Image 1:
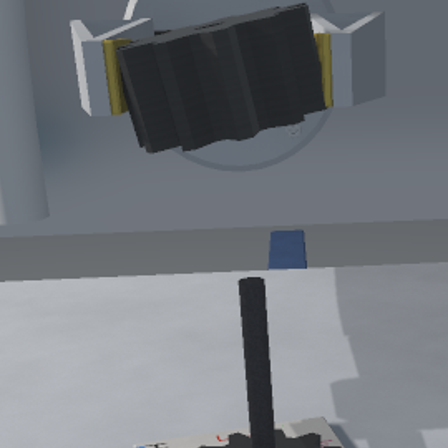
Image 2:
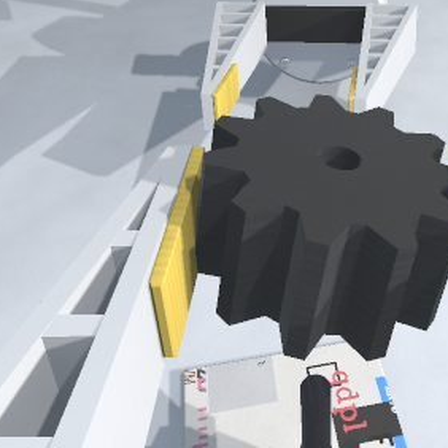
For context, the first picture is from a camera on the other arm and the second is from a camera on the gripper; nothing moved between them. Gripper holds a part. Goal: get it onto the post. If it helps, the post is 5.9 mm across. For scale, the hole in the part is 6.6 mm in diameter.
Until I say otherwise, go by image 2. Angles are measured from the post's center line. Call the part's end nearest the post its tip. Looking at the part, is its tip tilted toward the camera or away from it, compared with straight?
toward
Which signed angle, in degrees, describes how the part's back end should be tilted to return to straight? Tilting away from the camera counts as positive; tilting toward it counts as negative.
-3°
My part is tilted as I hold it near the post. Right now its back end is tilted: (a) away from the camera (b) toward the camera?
a
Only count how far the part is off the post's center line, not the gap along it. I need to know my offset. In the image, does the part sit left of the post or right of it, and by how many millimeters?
Right of it, 1.1 mm
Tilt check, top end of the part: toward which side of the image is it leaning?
Right
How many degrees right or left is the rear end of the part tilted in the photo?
10° right.
